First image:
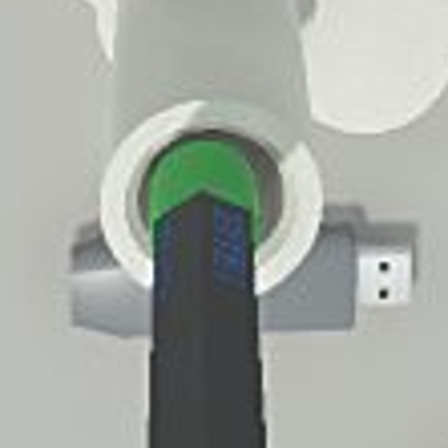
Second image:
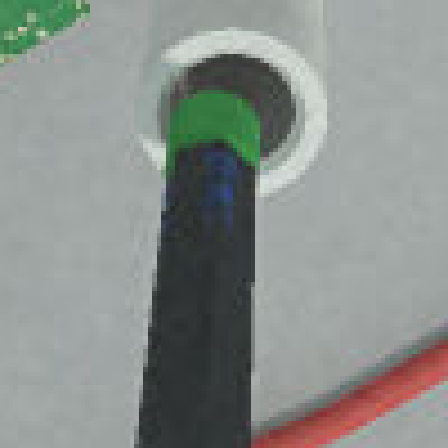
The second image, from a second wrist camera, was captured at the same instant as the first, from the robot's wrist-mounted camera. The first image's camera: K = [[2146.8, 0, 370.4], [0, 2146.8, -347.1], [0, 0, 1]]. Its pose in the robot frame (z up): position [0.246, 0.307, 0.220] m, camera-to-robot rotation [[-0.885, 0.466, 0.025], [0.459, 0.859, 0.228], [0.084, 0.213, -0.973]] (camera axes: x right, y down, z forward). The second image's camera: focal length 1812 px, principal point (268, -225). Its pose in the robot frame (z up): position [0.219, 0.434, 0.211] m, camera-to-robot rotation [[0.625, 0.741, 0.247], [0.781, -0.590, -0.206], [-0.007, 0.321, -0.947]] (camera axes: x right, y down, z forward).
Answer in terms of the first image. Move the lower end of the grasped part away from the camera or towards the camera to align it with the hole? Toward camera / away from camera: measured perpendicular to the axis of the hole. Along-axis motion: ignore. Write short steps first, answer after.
The first image: leading end at (203, 184), hole at (211, 203)
The second image: leading end at (214, 125), hole at (231, 115)
Let g be the gap along the axis, d the offset away from the first image's camera, and s the offset to the right in the first image
s ≈ -0.6 mm
In the first image it looks -1.5 mm out along the axis: 0.45 g + 0.89 d = -1.5
In the second image it looks 1.0 mm out along the axis: 0.49 g - 0.22 d - 0.84 s = 1.0
Solving: g = 0.2 mm, d = -1.8 mm
Answer: Away
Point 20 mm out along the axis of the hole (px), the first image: (215, 333)
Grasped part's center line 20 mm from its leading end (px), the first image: (206, 312)
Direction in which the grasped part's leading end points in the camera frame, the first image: [-0.08, -0.21, 0.97]
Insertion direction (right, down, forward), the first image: [-0.08, -0.21, 0.97]
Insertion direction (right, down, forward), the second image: [0.01, -0.32, 0.95]
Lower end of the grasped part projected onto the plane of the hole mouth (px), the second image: (214, 124)
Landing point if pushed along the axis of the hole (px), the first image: (203, 183)
